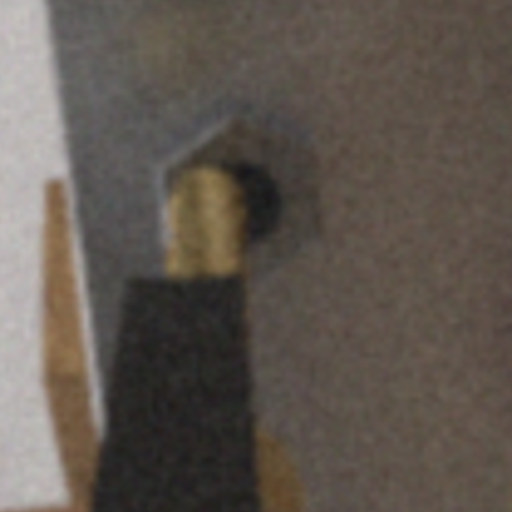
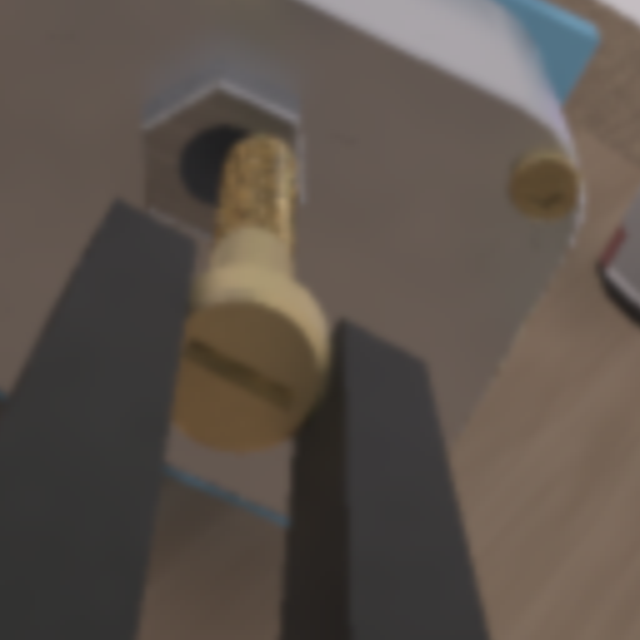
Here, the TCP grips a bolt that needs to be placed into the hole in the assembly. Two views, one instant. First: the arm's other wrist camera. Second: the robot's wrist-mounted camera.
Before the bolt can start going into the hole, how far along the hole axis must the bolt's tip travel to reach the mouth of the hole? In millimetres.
4 mm
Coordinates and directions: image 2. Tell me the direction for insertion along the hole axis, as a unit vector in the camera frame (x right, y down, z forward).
[-0.06, -0.25, 0.97]
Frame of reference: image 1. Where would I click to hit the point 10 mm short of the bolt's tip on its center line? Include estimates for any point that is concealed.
(207, 265)
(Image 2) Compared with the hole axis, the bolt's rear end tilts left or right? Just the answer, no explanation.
Left
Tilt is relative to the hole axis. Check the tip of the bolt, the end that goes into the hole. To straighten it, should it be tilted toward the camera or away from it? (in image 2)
Toward the camera
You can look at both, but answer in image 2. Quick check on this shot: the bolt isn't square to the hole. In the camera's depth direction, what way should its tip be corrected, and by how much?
Toward the camera, 4.1°
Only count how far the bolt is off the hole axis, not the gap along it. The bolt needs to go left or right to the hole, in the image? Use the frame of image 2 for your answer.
Left
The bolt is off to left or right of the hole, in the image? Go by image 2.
Right
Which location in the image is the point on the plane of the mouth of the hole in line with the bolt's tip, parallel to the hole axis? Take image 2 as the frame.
(261, 151)
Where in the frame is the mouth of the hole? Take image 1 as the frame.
(240, 204)
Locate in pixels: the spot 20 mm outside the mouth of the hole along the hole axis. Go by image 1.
(255, 315)
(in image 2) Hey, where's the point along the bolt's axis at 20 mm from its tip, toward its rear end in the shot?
(252, 256)
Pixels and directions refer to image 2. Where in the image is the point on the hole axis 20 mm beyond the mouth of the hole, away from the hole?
(222, 268)
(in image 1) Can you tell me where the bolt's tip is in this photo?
(207, 202)
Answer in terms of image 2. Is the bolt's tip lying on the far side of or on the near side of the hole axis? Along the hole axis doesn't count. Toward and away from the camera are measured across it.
Near side
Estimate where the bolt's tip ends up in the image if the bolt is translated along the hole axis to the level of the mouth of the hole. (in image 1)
(206, 183)
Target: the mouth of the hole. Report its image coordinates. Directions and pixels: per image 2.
(223, 166)
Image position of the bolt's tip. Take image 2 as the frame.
(261, 170)
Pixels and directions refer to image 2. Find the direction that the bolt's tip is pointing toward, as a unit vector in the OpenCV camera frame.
[-0.02, -0.18, 0.98]
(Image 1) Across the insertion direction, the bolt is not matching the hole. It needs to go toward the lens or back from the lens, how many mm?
Back from the lens, 2 mm.
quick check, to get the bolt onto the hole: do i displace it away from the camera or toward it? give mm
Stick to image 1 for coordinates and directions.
away from the camera, 2 mm
